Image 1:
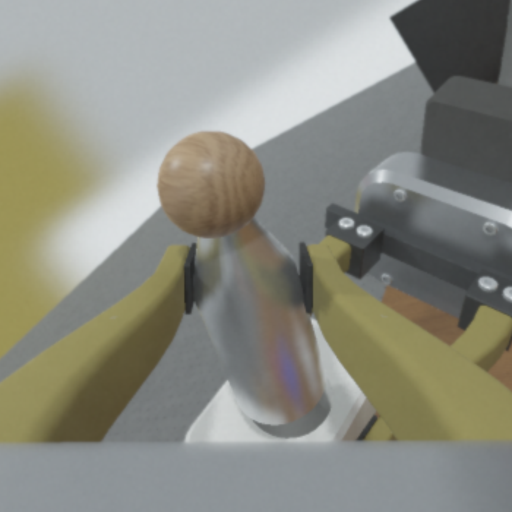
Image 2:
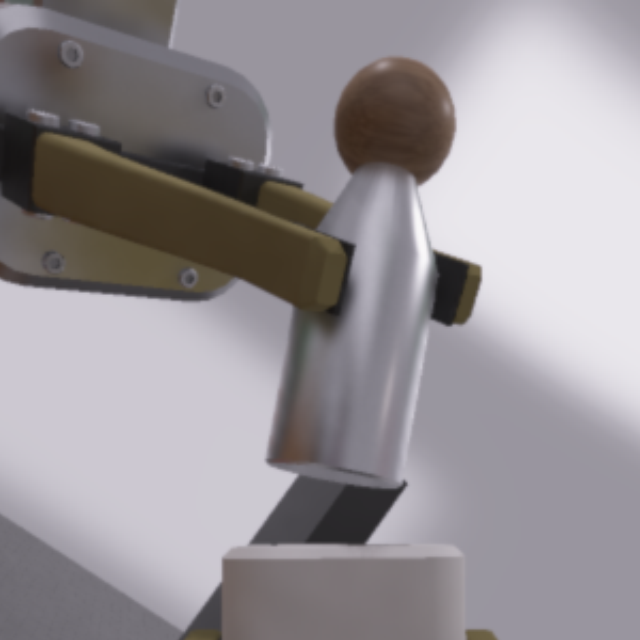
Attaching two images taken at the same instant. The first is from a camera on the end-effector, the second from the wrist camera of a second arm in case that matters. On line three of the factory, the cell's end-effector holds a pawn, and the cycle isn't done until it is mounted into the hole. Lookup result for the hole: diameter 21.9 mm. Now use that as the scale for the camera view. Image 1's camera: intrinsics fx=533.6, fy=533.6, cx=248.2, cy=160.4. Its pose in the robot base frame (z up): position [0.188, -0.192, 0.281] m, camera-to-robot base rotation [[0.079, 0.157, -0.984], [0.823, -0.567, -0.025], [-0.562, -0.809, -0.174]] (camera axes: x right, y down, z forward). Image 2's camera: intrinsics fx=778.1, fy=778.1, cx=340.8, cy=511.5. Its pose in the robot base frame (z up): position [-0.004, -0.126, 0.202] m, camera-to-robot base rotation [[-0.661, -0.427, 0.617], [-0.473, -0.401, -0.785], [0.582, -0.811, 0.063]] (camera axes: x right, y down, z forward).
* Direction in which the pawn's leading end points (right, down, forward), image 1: [0.25, 0.84, 0.49]
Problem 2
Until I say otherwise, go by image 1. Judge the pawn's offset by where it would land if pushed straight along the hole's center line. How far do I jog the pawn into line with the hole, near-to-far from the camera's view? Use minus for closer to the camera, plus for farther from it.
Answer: +3 mm
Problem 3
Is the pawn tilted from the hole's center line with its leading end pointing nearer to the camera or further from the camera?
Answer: Nearer
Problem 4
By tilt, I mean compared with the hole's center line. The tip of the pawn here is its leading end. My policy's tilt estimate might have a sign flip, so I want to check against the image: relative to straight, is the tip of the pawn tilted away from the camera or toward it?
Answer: The tip is tilted toward the camera.
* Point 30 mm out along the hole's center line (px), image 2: [337, 348]
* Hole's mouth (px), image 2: [339, 545]
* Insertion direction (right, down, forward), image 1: [0.11, 0.80, 0.60]
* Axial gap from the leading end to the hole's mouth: 11 mm
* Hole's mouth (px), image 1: [288, 393]
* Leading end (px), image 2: [332, 476]
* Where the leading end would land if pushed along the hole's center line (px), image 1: [283, 406]
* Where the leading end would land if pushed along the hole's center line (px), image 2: [333, 545]
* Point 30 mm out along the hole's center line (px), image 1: [279, 319]
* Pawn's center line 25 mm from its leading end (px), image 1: [253, 306]
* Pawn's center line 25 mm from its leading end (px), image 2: [360, 320]
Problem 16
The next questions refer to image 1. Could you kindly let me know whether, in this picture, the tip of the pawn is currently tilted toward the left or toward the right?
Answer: The tip is tilted toward the right.
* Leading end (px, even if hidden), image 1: [280, 382]
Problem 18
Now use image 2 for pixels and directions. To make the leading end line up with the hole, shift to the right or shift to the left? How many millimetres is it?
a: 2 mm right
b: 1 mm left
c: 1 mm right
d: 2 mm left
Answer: c
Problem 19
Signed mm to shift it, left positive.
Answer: -1 mm
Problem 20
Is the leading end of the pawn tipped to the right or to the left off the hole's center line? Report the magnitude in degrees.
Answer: 10.5 deg left
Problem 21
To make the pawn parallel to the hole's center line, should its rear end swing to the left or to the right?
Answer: Left
